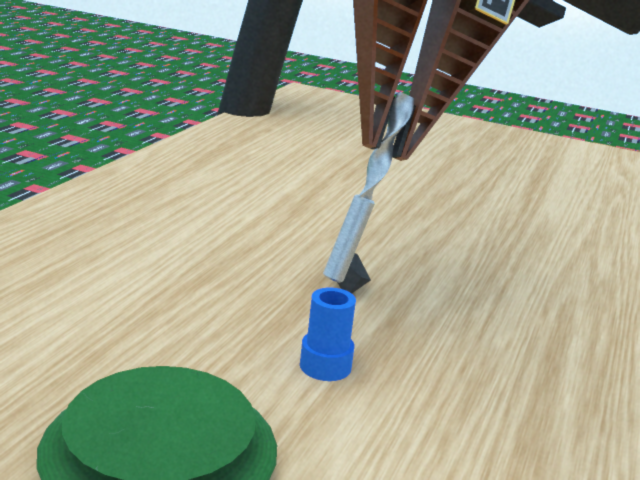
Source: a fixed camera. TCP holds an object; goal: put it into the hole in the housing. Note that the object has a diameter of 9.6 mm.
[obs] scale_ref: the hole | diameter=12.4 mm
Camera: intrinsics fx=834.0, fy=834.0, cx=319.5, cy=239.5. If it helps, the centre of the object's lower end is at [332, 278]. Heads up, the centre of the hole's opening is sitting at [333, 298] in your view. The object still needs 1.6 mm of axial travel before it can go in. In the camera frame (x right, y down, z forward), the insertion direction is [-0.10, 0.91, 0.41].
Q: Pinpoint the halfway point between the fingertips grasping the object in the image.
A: [385, 152]

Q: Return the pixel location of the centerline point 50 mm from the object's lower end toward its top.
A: [376, 171]

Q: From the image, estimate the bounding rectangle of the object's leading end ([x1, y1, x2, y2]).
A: [324, 275, 340, 282]

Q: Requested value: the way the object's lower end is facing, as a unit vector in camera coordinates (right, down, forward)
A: [-0.37, 0.92, 0.13]

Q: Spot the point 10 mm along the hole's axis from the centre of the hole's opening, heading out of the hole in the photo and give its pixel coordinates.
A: [336, 276]

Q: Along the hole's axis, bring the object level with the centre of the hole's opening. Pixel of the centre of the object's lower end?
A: [331, 282]

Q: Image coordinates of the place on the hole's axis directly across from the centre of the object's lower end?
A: [334, 294]

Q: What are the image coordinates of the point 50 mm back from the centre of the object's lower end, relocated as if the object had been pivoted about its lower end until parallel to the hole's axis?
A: [345, 170]

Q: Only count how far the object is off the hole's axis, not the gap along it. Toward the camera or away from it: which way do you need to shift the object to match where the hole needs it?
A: Toward

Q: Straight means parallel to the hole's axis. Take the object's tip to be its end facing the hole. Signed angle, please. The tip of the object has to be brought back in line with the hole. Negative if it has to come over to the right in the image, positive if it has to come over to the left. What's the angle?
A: -15°

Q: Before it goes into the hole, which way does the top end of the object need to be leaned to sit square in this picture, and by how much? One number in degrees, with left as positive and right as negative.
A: 15°

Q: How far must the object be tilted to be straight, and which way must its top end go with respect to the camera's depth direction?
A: 17 degrees, top end toward the camera

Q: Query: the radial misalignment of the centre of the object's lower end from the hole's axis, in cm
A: 1.5 cm
